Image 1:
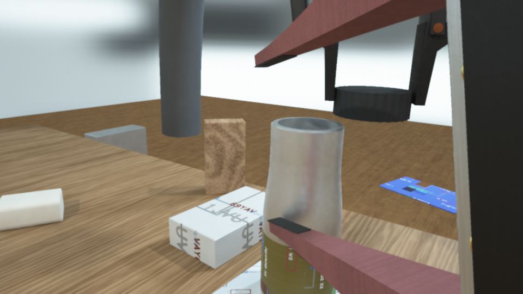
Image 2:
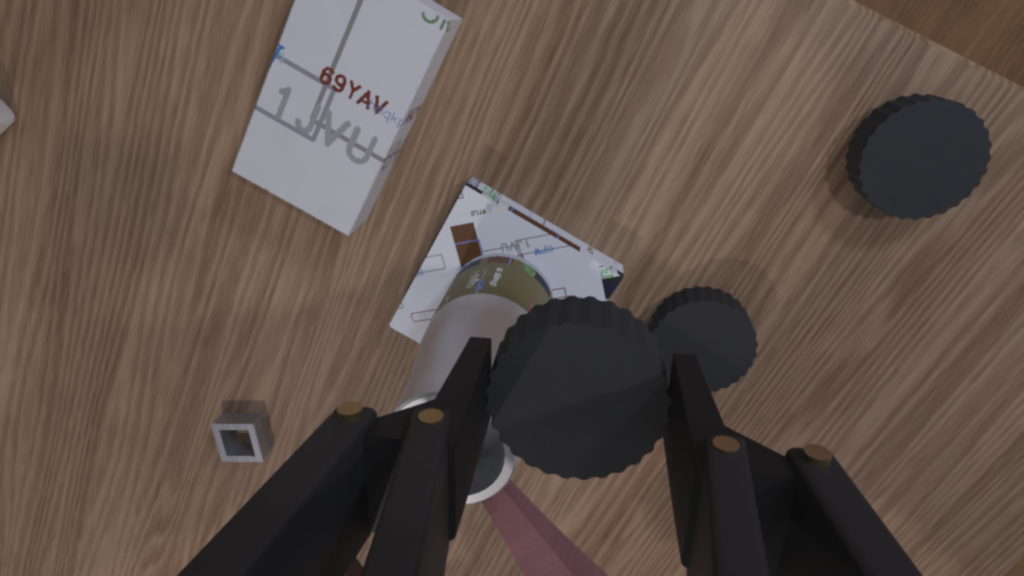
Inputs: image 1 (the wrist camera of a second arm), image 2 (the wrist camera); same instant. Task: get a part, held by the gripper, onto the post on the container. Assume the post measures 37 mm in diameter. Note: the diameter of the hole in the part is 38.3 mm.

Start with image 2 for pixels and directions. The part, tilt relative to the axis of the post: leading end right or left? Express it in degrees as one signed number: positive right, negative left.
0
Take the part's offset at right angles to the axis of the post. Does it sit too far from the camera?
No.
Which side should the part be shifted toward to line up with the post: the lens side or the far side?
the far side
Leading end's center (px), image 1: (370, 115)
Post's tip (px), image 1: (307, 123)
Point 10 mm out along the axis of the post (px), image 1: (308, 103)
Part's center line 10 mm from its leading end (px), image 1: (372, 97)
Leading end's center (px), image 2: (579, 372)
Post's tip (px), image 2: (449, 451)
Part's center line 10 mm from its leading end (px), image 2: (577, 394)
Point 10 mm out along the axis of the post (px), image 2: (441, 475)
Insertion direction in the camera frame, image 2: [0.13, -0.39, 0.91]
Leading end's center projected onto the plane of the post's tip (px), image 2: (579, 370)
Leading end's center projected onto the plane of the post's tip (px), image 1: (369, 117)
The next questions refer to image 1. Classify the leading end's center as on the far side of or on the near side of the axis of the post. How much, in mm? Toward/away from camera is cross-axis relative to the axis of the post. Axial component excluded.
29.6 mm to the far side
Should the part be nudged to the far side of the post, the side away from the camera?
No
